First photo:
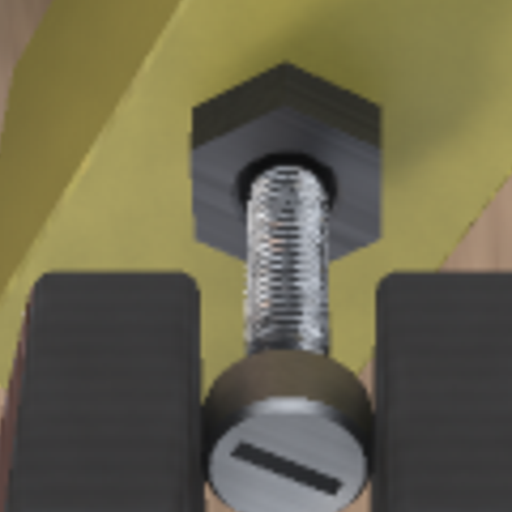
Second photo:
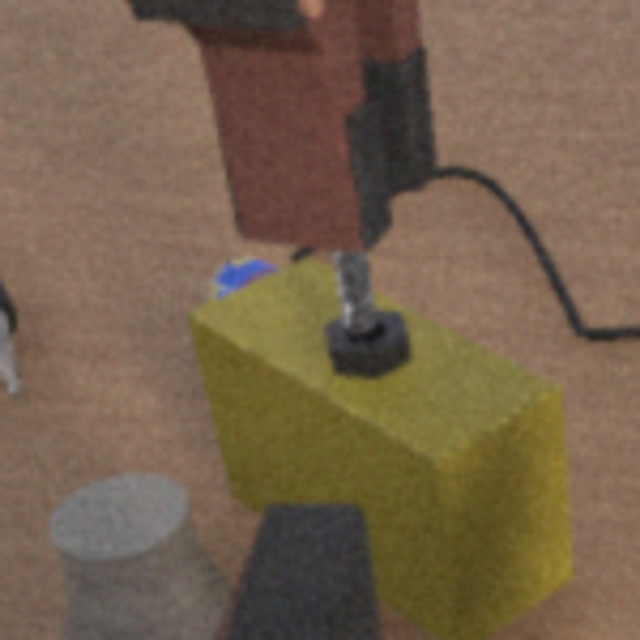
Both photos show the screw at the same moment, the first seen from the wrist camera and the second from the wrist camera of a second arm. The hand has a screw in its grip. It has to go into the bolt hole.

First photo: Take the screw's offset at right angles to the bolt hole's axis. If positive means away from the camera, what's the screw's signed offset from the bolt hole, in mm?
-1.0 mm
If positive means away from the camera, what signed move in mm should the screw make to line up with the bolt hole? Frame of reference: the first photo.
+1.0 mm
